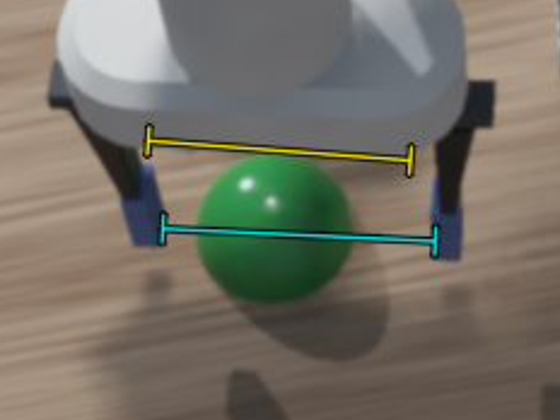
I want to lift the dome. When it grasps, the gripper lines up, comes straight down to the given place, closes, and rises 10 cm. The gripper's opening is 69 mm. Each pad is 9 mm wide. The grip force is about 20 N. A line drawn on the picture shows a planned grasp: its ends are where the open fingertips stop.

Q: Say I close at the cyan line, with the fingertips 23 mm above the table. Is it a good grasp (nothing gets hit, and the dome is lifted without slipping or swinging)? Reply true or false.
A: false
